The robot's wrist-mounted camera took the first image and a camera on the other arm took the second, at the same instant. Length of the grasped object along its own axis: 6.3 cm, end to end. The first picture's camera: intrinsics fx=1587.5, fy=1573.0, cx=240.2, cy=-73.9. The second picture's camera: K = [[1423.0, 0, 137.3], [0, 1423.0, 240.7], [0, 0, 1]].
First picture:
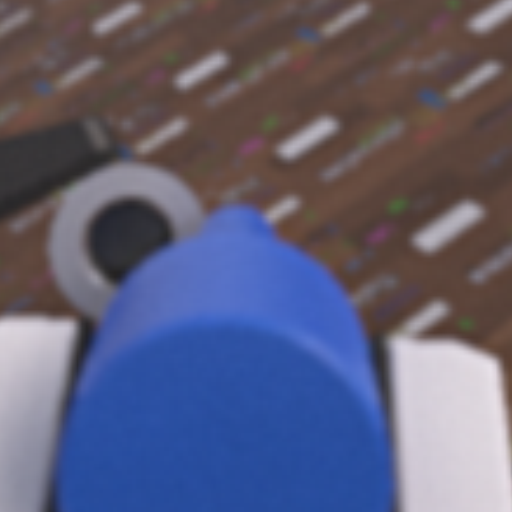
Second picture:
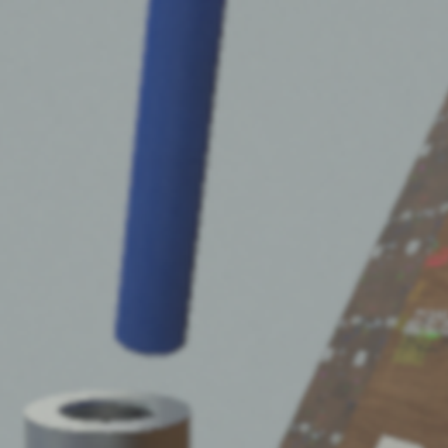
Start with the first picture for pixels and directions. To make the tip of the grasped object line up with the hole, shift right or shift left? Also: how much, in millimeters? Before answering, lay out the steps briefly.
Tip at (237, 242), hole at (130, 244)
Gap along the axis ≈ 4.2 mm
Pushed straight in, it lands at (233, 240)
Its miss has a component of 103.3 px right
Scale that way ≈ 10.1 px/mm
Offset = 103.3 / 10.1 = 10.2 mm
=> left, 10.2 mm
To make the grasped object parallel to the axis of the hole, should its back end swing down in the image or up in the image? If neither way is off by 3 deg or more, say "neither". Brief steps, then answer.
Tip at (237, 242)
50 mm back along its center line: (228, 408)
If it were straight, that would be at (300, 285)
The difference has a component of 124.1 px down in the image
At about 15.58 px/mm, that's 124.1 / 15.58 = 8.0 mm
Its back end leans asin(8.0 / 50) = 9° that way, so its tip points up in the image
=> up
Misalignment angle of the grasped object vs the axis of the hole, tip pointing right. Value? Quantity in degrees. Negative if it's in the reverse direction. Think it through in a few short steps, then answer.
Tip at (237, 242)
50 mm back along its center line: (228, 408)
If it were straight, that would be at (300, 285)
The difference has a component of 71.2 px left
At about 15.23 px/mm, that's 71.2 / 15.23 = 4.7 mm
Its back end leans asin(4.7 / 50) = 5° that way, so its tip points right
=> 5
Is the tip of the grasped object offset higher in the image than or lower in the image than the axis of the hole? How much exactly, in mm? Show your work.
Tip at (237, 242), hole at (130, 244)
Gap along the axis ≈ 4.2 mm
Pushed straight in, it lands at (233, 240)
Its miss has a component of 4.3 px up in the image
Scale that way ≈ 10.2 px/mm
Offset = 4.3 / 10.2 = 0.4 mm
=> higher, 0.4 mm
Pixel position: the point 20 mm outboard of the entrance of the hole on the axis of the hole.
(134, 258)
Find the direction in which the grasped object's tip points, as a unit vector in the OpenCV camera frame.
[0.01, -0.02, 1.00]
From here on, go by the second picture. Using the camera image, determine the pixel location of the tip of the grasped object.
(149, 345)
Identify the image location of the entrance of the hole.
(108, 409)
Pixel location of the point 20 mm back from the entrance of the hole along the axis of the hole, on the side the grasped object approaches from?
(106, 198)
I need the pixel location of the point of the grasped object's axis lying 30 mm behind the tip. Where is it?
(182, 49)
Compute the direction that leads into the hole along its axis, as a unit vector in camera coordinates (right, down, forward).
[0.00, 0.99, 0.13]
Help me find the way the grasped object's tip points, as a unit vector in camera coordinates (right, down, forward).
[-0.10, 0.96, 0.28]
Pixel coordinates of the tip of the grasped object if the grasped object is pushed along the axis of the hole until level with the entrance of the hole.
(149, 386)
